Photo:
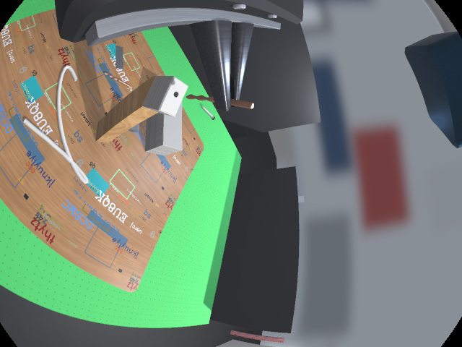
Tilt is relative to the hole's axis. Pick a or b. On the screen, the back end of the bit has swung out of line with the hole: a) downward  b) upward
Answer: b
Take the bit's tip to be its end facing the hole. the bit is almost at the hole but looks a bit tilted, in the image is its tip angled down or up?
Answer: its tip is angled down.
